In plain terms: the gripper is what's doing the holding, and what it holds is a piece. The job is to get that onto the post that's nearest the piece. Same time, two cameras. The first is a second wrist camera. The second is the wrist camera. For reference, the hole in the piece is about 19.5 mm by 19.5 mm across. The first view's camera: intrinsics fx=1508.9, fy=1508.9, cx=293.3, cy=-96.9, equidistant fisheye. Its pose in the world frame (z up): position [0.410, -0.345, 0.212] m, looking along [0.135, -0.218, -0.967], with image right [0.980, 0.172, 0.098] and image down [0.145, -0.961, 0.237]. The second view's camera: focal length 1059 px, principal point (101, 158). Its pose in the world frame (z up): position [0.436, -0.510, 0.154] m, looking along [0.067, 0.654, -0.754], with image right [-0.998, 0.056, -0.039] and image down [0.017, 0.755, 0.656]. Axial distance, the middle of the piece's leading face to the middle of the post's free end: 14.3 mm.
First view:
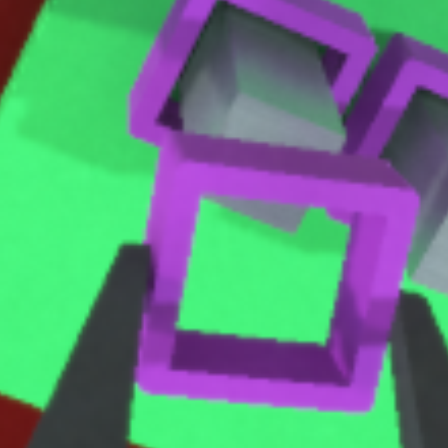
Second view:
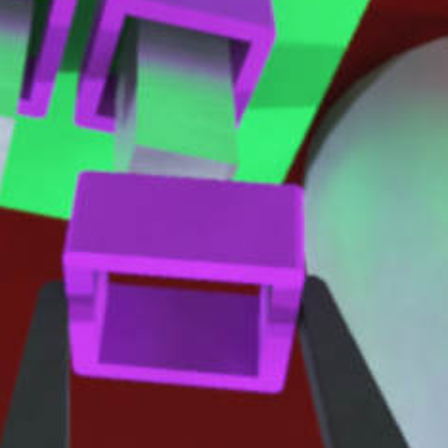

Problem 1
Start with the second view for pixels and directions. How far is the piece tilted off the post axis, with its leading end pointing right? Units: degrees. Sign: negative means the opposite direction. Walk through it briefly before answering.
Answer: Leading end at (186, 244)
10 mm back along its center line: (180, 313)
If it were straight, that would be at (188, 307)
The difference has a component of 7.7 px left
At about 8.72 px/mm, that's 7.7 / 8.72 = 0.9 mm
Its back end leans asin(0.9 / 10) = 5° that way, so its leading end points right
=> +5
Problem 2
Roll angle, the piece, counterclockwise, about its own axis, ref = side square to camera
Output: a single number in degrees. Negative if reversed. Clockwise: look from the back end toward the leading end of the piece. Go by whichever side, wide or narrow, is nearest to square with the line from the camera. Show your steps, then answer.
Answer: Across its leading end, its midline runs from (82, 236) to (292, 252)
Square to the camera, that would run from (81, 234) to (292, 253)
So it's rolled about 1° counterclockwise
=> +1
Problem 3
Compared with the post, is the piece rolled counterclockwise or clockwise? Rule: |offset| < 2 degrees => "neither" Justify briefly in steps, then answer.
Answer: Across its leading end, its midline runs from (82, 236) to (292, 252)
Matched to the post, that would run from (84, 220) to (286, 267)
So it's rolled about 14° counterclockwise
=> counterclockwise
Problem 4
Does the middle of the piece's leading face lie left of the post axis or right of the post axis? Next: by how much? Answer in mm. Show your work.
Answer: Leading end at (186, 244), post at (173, 193)
Gap along the axis ≈ 14.3 mm
Pushed straight on, it lands at (184, 166)
Its miss has a component of 11.3 px right
Scale that way ≈ 7.52 px/mm
Offset = 11.3 / 7.52 = 1.5 mm
=> right, 1.5 mm
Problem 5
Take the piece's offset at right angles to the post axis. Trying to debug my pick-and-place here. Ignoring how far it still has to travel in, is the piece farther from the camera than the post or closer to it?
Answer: Closer
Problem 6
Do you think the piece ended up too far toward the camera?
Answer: Yes
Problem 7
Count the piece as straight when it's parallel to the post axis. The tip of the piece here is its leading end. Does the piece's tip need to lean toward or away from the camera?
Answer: It needs to lean away from the camera.
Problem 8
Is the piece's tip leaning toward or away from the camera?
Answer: It's leaning toward the camera.
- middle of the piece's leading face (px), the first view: (257, 254)
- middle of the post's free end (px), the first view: (267, 165)
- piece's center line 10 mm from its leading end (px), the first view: (275, 287)
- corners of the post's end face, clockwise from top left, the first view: (239, 91), (346, 137), (294, 235), (187, 192)
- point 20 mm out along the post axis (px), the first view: (282, 240)
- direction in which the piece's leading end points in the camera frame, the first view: [-0.20, -0.12, 0.97]
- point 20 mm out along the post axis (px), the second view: (175, 306)
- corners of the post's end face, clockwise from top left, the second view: (136, 144), (239, 165), (207, 238), (110, 219)
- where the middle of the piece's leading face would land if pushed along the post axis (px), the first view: (248, 200)
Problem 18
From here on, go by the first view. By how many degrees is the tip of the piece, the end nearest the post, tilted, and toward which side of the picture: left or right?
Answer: 7° to the left
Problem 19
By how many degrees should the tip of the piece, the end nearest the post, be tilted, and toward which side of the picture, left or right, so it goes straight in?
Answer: 7° to the right
